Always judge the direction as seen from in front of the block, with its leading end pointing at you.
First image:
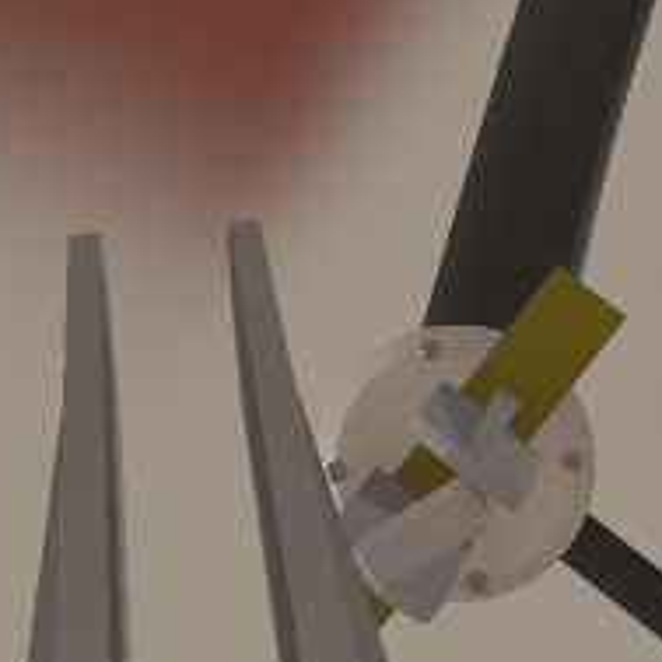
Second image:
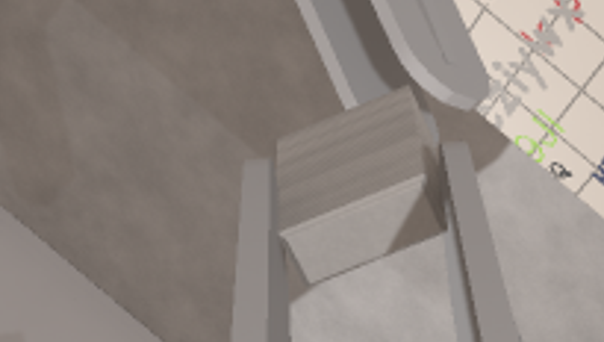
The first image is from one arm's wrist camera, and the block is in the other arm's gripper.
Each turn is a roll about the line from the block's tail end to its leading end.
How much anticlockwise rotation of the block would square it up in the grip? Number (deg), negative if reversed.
19

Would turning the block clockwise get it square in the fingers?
No
